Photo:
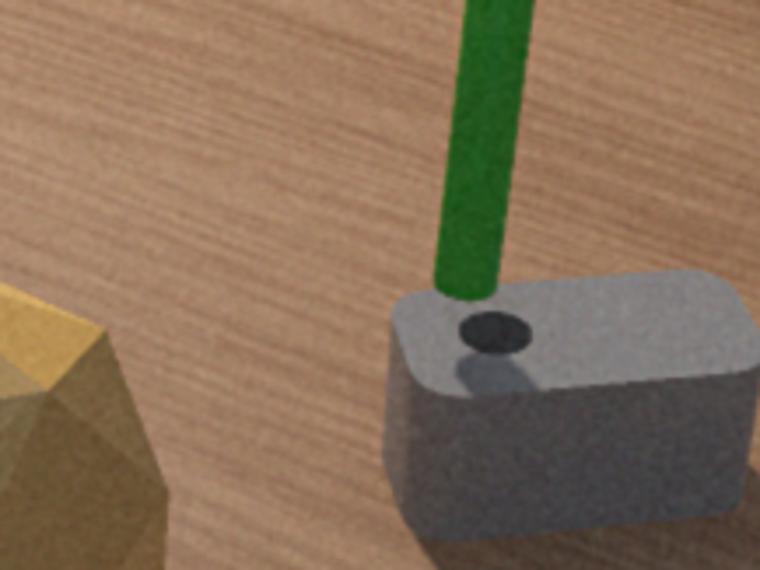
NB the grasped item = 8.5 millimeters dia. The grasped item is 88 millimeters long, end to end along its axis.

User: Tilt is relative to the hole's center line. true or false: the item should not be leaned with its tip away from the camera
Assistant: false

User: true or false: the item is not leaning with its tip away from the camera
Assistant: true

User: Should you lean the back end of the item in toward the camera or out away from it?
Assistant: toward

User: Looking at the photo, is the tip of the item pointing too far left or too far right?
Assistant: It's pointing too far left.

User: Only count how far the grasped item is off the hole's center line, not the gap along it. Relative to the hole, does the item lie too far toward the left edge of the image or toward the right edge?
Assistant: It lies too far toward the left edge.

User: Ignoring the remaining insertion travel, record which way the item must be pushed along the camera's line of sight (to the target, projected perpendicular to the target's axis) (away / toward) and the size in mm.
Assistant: Away, 1.7 mm

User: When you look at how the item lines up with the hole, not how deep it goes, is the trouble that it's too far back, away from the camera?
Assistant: No

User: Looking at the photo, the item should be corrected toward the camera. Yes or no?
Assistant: No
